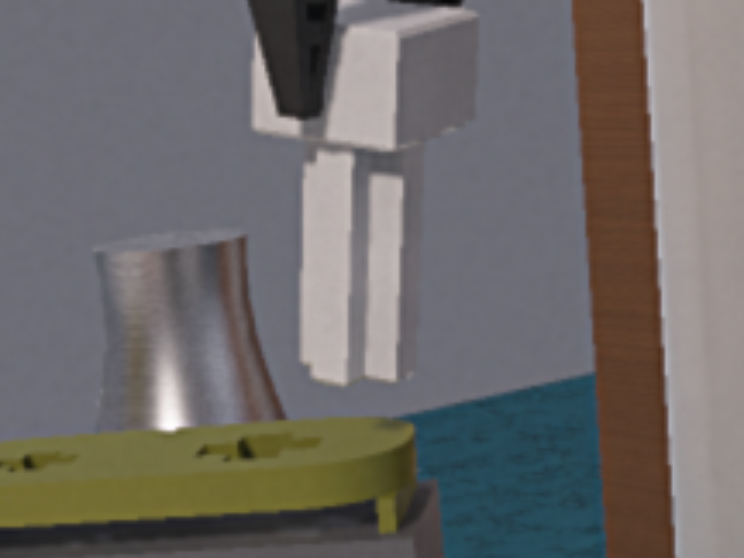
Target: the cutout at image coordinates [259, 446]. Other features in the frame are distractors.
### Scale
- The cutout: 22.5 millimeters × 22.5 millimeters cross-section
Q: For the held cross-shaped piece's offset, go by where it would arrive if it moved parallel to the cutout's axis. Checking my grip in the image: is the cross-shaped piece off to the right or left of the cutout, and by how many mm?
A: Right, 19 mm

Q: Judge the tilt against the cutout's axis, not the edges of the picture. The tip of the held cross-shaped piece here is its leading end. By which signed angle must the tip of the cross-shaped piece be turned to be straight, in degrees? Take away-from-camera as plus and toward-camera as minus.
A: -9°

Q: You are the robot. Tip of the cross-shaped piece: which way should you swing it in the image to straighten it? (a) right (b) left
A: a

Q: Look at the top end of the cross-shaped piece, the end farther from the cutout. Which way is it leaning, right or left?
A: Right
